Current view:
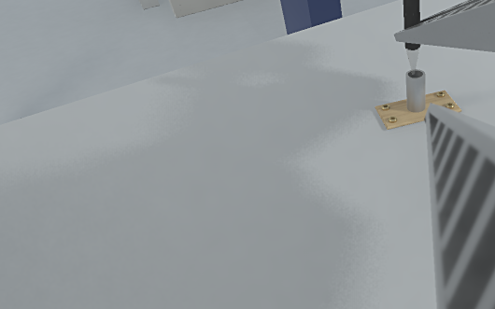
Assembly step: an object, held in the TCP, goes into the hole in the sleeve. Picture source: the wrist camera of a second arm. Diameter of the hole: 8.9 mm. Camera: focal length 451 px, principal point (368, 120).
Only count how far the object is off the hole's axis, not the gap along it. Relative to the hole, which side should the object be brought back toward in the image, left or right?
Right
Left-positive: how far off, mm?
1.2 mm
